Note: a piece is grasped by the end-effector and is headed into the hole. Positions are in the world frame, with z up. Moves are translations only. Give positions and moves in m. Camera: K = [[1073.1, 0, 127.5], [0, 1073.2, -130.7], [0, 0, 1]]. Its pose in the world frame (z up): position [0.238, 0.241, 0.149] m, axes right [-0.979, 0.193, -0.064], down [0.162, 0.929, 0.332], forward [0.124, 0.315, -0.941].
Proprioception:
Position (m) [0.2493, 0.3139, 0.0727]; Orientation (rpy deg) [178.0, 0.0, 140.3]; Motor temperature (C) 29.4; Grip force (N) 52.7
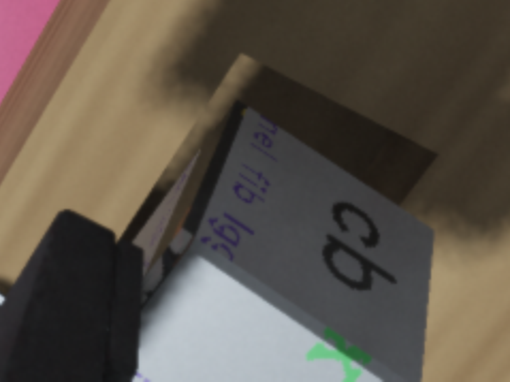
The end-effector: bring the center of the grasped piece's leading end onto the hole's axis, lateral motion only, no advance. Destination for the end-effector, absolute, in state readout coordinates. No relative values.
[0.2483, 0.3125, 0.0727]

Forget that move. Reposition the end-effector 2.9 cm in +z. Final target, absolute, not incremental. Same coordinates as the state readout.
[0.2493, 0.3139, 0.1017]

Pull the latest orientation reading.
[178.0, 0.0, 140.3]
